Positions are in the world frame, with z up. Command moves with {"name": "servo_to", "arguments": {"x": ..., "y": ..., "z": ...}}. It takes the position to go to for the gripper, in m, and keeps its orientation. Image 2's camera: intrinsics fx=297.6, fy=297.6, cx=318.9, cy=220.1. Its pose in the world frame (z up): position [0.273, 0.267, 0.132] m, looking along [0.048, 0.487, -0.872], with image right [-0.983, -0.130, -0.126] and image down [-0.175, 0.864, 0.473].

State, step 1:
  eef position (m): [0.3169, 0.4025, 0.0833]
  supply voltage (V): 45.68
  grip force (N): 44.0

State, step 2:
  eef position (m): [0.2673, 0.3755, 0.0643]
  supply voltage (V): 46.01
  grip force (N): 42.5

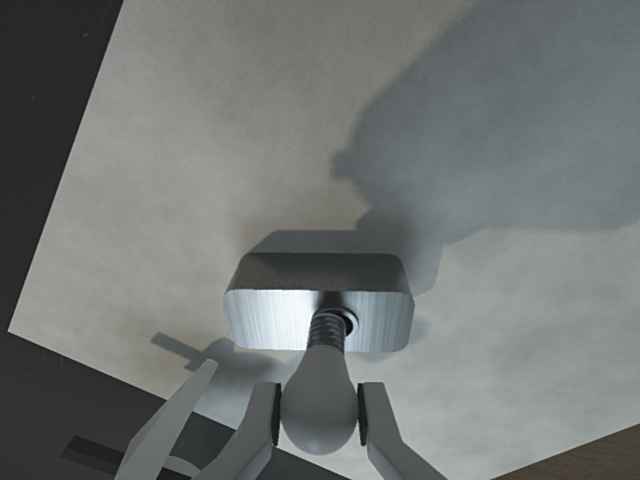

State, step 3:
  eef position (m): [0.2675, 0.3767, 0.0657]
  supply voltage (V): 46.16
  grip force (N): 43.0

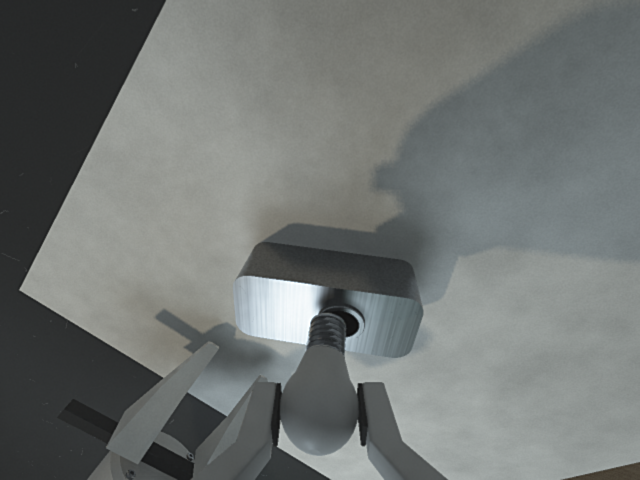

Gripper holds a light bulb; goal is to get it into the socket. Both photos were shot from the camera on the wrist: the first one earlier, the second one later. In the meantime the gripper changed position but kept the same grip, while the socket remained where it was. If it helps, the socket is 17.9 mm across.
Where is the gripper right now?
[0.2675, 0.3767, 0.0657]

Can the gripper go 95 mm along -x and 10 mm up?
{"name": "servo_to", "arguments": {"x": 0.1725, "y": 0.3767, "z": 0.0757}}

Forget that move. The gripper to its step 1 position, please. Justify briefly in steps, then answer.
Now at [0.2675, 0.3767, 0.0657]
Move by [0.0494, 0.0258, 0.0176]
x: 0.2675 + 0.0494 = 0.3169
y: 0.3767 + 0.0258 = 0.4025
z: 0.0657 + 0.0176 = 0.0833
=> {"name": "servo_to", "arguments": {"x": 0.3169, "y": 0.4025, "z": 0.0833}}
